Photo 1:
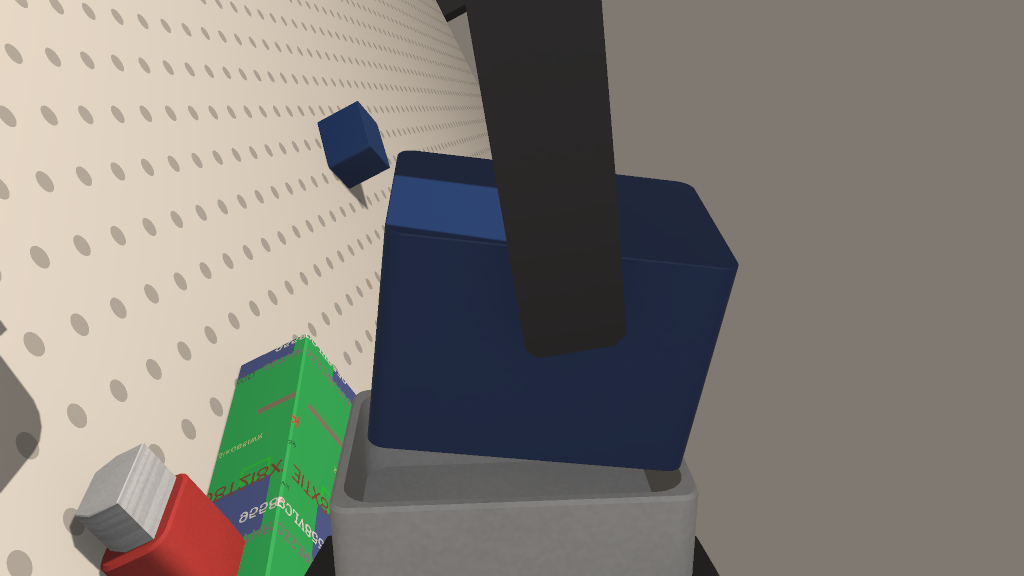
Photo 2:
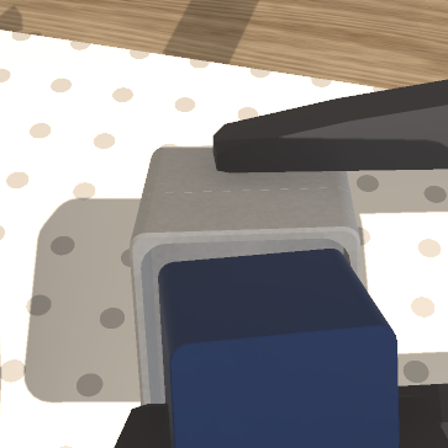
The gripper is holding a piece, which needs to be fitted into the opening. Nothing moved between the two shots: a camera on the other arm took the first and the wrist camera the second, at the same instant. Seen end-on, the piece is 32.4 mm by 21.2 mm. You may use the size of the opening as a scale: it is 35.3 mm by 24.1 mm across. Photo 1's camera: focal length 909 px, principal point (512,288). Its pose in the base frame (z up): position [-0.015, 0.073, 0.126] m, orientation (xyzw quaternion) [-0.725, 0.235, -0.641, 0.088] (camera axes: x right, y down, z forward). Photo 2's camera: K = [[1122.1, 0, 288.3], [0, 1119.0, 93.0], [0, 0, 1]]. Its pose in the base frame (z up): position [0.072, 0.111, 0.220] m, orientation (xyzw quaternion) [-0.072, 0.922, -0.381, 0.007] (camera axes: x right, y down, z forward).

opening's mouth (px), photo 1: (509,436)
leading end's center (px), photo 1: (521,398)
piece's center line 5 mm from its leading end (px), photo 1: (528,361)
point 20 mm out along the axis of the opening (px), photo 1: (508,271)
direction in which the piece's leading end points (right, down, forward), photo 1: [-0.14, 0.87, 0.47]
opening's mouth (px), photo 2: (250,374)
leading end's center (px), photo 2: (258,389)
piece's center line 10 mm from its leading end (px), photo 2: (270,430)
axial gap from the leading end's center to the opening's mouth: 5.3 mm
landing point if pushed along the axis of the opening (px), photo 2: (258,364)
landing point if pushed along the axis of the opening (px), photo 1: (522,441)
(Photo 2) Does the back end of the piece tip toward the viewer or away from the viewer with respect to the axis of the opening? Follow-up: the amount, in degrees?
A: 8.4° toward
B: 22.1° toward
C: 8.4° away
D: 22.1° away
A
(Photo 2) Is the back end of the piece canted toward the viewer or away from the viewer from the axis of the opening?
toward
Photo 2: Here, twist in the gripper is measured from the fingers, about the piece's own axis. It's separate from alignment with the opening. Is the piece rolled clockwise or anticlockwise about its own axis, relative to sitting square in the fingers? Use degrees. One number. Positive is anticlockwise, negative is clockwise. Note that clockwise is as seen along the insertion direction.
0.6
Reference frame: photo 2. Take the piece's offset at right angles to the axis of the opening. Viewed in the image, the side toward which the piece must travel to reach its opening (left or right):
Left
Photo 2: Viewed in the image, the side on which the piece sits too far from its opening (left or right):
Right
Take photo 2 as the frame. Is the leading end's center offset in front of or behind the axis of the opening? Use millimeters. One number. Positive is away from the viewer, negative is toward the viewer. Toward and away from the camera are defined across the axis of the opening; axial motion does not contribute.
-1.4
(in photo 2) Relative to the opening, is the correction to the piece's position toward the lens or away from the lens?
Away from the lens
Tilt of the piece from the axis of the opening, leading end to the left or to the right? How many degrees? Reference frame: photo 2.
left, 7.5°
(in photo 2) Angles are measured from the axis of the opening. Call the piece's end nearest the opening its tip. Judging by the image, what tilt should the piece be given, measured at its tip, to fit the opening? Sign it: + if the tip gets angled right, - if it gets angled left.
7.5°
